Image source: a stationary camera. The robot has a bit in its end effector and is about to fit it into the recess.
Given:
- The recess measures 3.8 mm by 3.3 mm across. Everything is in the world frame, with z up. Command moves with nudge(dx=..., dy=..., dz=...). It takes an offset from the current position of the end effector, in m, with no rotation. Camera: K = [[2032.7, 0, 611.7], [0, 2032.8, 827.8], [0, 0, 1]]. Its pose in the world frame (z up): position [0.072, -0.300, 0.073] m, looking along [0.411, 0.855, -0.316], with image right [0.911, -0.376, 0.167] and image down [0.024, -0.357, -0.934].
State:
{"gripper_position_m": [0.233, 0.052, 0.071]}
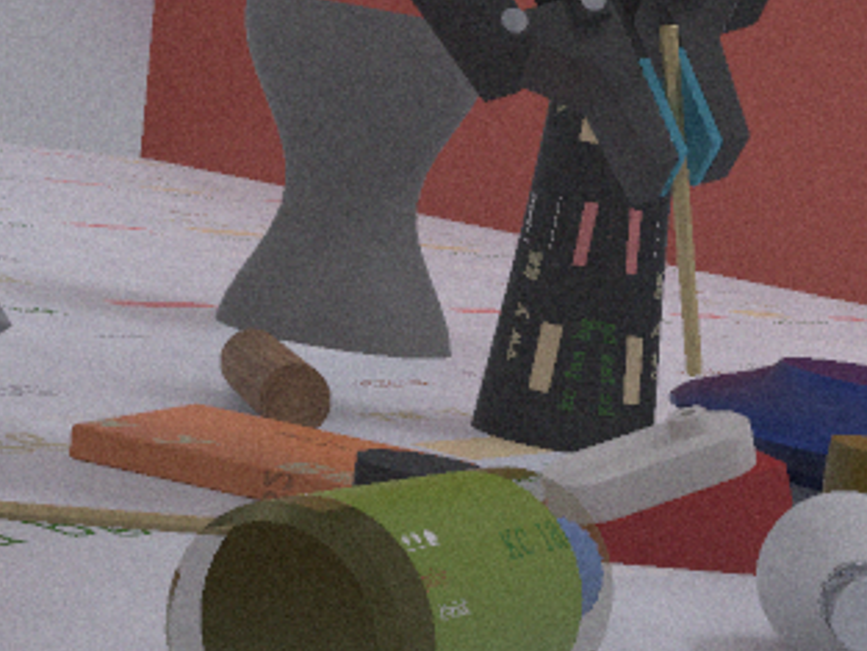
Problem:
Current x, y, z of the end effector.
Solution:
[0.233, 0.052, 0.071]
